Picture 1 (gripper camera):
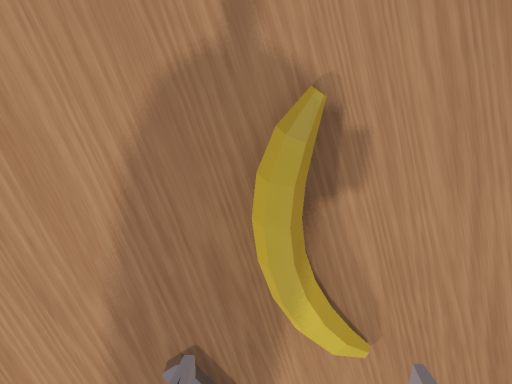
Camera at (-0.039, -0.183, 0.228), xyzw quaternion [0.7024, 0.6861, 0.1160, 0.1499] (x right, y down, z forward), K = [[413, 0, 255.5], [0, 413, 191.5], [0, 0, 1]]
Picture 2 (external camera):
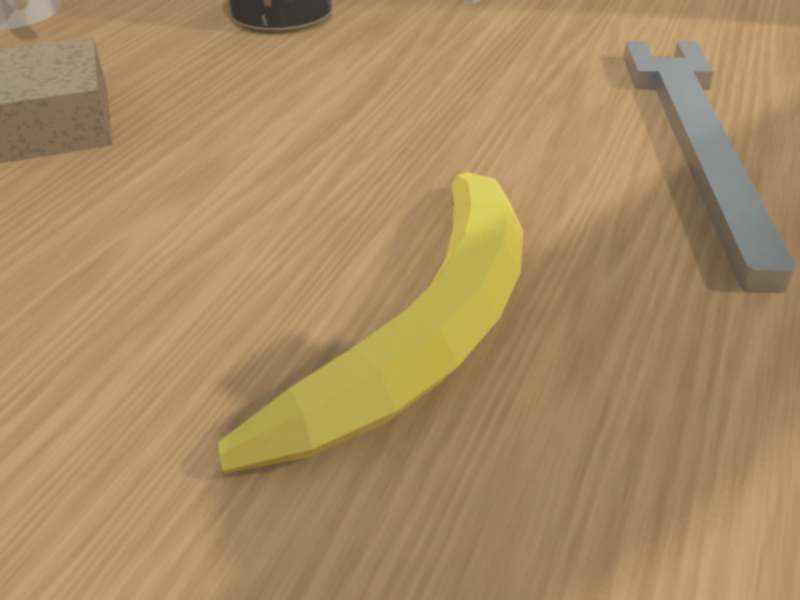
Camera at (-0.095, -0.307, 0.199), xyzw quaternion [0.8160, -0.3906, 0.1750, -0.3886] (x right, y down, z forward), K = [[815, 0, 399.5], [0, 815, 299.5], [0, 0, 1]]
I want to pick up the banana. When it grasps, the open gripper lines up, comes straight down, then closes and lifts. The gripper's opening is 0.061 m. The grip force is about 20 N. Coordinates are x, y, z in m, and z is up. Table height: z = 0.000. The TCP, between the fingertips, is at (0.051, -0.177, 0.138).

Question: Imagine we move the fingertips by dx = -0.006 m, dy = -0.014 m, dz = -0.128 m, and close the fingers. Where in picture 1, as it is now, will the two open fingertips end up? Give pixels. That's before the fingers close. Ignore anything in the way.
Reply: (210, 185) and (317, 188)

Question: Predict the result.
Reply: It's held firmly, and lifts cleanly.

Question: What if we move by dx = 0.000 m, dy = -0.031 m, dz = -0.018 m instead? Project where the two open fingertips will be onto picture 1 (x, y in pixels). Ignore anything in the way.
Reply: (112, 323) and (298, 330)

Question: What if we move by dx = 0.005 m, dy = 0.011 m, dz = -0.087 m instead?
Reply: (251, 237) and (378, 240)
